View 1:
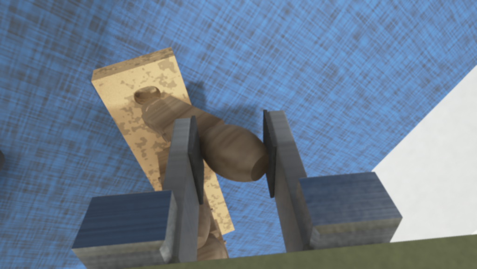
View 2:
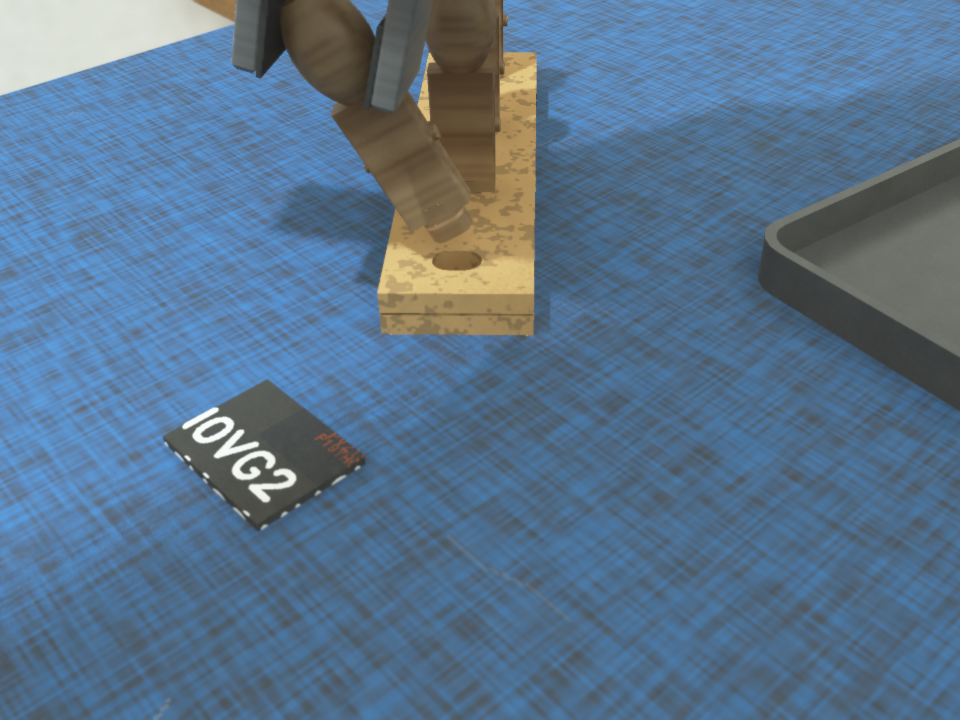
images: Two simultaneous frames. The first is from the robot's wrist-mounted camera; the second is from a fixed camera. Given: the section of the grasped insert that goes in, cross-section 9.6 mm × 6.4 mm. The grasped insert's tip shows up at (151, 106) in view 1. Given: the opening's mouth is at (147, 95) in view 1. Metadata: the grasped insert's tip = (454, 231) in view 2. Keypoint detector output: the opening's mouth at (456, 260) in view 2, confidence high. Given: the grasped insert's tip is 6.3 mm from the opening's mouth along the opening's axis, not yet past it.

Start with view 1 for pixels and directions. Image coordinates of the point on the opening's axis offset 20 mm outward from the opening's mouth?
(151, 121)
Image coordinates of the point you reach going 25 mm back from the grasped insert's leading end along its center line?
(189, 127)
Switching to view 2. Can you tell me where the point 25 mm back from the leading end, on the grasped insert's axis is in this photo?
(392, 137)
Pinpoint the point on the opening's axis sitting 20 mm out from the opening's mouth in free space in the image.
(452, 178)
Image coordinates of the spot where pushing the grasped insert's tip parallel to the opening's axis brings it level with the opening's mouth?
(455, 255)
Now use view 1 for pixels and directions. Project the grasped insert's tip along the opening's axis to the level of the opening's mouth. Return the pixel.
(150, 99)
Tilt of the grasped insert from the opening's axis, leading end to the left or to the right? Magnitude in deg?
27 degrees left
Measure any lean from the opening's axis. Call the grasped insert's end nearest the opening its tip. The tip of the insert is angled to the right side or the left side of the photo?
It is angled to the left side.
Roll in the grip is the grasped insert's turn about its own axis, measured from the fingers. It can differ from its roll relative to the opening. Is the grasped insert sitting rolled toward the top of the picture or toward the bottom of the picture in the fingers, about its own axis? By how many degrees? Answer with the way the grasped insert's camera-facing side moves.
12 degrees down
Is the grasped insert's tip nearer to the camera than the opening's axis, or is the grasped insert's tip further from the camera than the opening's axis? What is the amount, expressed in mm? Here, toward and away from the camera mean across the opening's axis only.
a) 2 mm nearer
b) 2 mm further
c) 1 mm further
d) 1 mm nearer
b
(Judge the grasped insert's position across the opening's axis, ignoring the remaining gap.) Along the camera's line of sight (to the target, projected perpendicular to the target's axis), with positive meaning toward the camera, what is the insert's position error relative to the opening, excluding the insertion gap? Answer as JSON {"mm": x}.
{"mm": -2}
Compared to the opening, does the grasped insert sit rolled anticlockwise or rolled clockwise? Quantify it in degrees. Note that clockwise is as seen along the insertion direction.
2 degrees anticlockwise
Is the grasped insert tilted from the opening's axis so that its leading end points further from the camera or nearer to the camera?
further
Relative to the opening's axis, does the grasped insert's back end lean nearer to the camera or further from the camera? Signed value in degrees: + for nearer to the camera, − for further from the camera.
6
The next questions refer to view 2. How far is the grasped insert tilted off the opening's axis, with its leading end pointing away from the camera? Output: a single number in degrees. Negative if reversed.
-4
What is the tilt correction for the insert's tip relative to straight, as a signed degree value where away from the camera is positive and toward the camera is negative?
+4°
